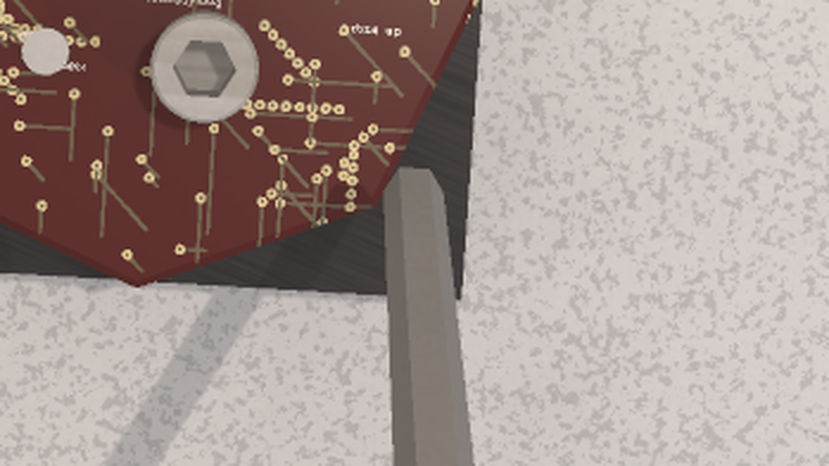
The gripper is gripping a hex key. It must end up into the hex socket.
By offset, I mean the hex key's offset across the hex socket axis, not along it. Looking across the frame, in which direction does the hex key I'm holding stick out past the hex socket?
To the right.
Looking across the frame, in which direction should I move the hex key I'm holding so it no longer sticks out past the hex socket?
To the left.
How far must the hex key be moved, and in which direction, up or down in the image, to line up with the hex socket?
10.4 mm up
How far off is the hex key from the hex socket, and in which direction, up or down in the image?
10.4 mm down
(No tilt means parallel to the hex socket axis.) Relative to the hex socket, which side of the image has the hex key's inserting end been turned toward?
Right
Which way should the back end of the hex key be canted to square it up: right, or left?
It should be canted right.
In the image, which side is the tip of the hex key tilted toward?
Right
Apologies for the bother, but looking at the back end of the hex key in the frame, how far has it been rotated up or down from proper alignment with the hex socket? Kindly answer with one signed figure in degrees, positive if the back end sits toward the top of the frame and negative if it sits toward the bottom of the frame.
-17°
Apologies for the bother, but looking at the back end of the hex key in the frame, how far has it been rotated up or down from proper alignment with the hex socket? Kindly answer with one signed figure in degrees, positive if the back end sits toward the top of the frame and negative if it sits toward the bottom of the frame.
-17°
